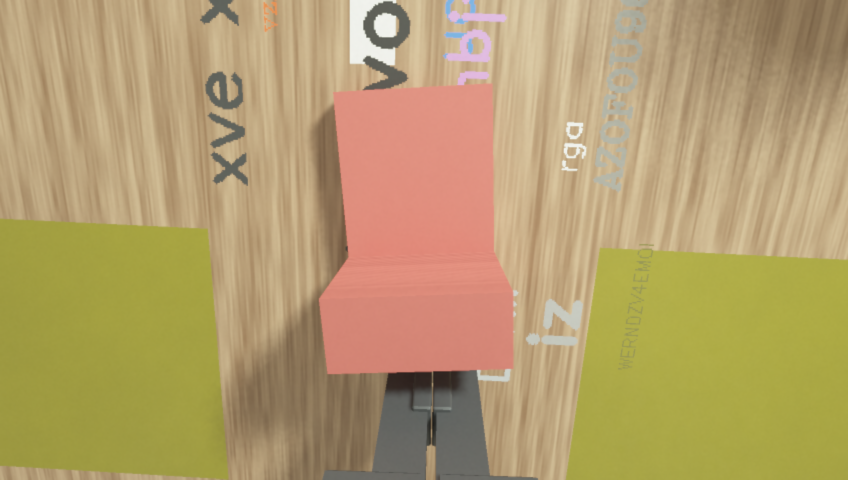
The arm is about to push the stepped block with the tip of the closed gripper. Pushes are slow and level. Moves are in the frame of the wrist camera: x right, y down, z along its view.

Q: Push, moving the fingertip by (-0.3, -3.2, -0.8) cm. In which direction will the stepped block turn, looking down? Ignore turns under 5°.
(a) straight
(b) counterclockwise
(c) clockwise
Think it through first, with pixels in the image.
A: The push goes from (433, 359) to (424, 271).
In the image, it goes mostly up.
The center of mass is at (419, 255). Projected to the push's height, it's at (420, 250).
The push's line passes through the center of mass.
Pushing up, through the center of mass, slides it with almost no turn.
Answer: a
